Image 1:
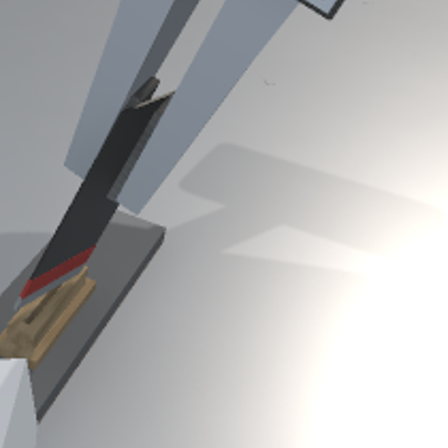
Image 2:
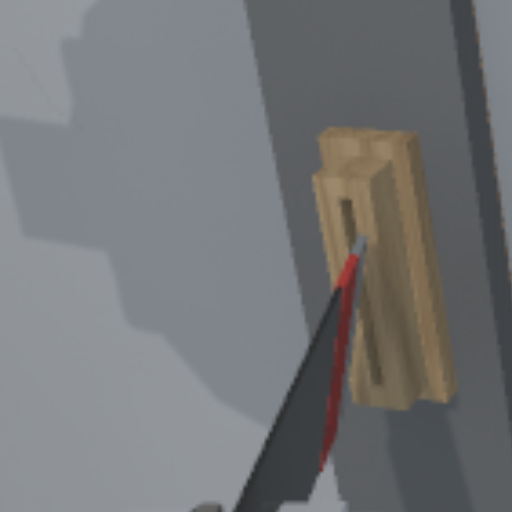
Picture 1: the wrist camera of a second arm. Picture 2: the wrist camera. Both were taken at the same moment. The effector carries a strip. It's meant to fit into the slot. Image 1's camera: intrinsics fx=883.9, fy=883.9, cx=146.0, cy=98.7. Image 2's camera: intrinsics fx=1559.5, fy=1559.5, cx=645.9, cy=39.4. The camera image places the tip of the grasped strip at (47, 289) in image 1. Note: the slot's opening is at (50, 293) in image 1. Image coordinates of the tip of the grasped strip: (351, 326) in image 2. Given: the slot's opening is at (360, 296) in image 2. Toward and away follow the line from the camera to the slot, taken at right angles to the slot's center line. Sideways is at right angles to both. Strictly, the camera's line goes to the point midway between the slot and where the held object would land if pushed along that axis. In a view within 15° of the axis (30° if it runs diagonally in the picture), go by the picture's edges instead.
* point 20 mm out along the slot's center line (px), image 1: (59, 222)
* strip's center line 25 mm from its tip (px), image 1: (90, 214)
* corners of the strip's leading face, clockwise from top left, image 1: (12, 308), (77, 270), (79, 273), (15, 311)
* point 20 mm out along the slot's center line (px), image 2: (251, 404)
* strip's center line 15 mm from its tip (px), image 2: (315, 411)
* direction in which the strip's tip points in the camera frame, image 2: [0.05, -0.36, 0.93]
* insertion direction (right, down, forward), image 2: [0.34, -0.36, 0.87]
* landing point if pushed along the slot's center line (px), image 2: (364, 313)
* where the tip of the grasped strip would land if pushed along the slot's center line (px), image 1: (46, 299)
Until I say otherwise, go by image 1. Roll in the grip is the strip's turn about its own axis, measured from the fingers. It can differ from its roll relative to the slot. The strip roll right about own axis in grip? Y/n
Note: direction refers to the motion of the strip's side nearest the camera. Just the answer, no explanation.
no
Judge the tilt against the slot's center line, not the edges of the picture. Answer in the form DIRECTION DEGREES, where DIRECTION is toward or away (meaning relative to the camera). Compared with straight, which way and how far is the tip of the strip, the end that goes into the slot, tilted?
away 7
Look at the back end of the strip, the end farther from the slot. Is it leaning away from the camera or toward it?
Toward it
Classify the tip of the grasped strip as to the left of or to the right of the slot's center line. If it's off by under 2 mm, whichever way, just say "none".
none
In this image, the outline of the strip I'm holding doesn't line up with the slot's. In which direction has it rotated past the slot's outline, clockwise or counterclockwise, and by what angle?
Clockwise, 16°.
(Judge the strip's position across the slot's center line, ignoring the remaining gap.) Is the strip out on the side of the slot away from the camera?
No
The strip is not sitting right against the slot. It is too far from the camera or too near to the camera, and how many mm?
Too near to the camera, by 1.9 mm.
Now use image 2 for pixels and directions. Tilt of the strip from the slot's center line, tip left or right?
left
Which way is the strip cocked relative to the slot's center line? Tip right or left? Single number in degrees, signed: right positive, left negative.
-12
